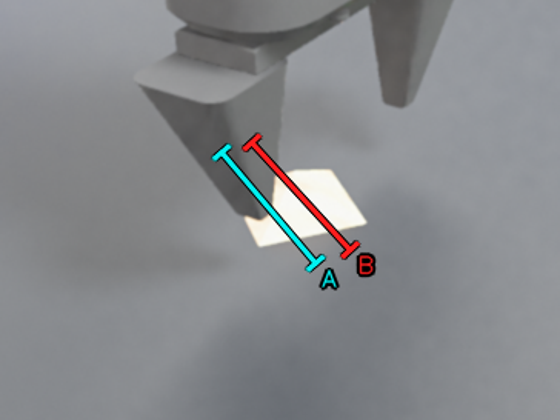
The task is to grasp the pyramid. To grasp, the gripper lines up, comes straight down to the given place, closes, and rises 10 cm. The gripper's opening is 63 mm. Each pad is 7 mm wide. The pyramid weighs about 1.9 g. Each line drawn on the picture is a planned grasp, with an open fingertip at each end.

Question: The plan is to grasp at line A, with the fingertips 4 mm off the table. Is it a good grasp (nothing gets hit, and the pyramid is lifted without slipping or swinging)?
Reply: No.
